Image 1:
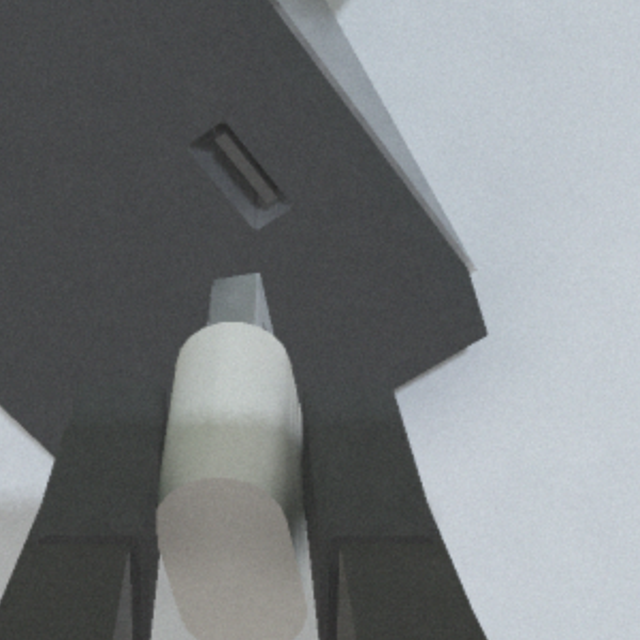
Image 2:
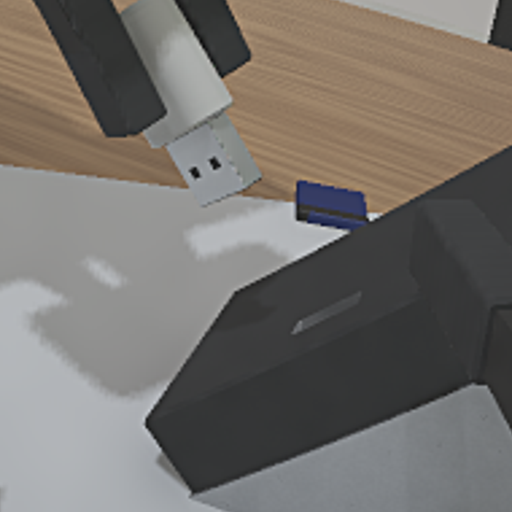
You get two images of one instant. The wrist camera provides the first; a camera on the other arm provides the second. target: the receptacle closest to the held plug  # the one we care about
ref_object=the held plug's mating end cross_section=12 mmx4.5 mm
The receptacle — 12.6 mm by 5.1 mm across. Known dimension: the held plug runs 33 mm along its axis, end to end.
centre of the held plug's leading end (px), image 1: [248, 329]
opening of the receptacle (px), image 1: [240, 177]
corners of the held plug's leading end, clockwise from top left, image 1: [211, 278], [259, 271], [283, 378], [238, 384]
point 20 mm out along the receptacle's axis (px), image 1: [241, 271]
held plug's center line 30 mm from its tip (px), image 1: [233, 544]
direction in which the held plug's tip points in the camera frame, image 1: [0.05, -0.55, 0.83]
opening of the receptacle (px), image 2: [327, 312]
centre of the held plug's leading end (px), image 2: [232, 193]
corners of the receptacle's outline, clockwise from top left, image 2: [298, 321], [363, 289], [357, 303], [291, 335]
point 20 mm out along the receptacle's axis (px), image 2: [260, 208]
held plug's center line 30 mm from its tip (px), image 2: [135, 29]
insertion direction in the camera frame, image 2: [0.55, 0.83, 0.06]
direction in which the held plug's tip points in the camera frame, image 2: [0.51, 0.86, 0.05]
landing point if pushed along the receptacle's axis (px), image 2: [311, 316]
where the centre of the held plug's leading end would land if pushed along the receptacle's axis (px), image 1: [245, 209]
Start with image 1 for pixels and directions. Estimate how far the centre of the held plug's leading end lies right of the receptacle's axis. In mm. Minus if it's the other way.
0.5
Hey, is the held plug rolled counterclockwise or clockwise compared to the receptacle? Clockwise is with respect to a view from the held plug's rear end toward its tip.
clockwise
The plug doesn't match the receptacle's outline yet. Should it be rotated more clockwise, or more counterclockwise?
It should be rotated more counterclockwise.
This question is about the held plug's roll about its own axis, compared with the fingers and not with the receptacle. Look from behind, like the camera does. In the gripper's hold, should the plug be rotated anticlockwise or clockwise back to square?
It should be rotated clockwise by 12 degrees.
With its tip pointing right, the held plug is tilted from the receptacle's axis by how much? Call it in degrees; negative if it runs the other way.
3
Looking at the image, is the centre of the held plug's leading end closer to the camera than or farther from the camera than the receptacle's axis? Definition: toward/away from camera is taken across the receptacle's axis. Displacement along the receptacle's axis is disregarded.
farther
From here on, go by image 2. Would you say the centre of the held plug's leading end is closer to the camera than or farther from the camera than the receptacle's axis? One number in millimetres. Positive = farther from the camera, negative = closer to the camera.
3.1
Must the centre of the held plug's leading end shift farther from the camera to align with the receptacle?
no
